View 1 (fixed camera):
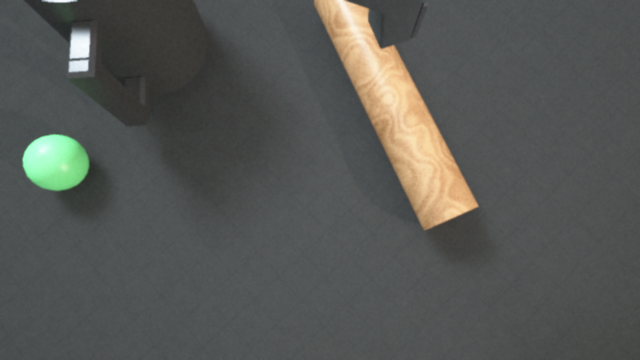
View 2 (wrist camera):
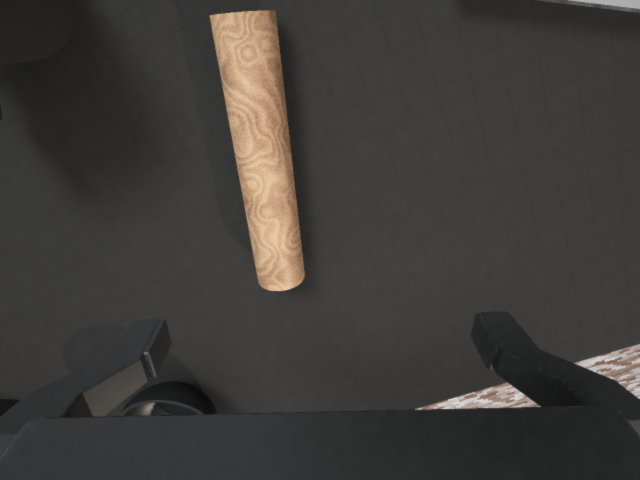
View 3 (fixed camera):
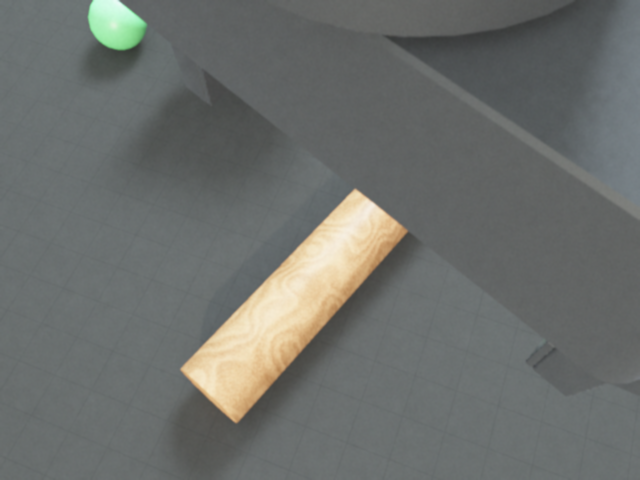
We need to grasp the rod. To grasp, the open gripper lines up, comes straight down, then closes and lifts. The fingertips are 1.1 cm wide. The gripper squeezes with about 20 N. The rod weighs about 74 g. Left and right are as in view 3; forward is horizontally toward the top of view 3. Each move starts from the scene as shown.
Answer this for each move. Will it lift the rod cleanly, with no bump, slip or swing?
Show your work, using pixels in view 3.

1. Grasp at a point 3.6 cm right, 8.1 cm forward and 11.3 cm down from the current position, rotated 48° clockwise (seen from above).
Open fingertips: [424, 280] and [416, 94]
Their height above the table: 1.7 cm
Way in: clear.
The fingers overlap it by 1.4 cm from their tips.
They meet a corner or a slope.
That's too steep for friction to hold.
Answer: No.

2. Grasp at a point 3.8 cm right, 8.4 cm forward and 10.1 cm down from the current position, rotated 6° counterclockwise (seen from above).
Open fingertips: [336, 104] and [526, 220]
Their height above the table: 2.9 cm
Way in: clear.
The fingers overlap it by 0.2 cm from their tips.
They meet a corner or a slope.
That's too steep for friction to hold.
Answer: No.
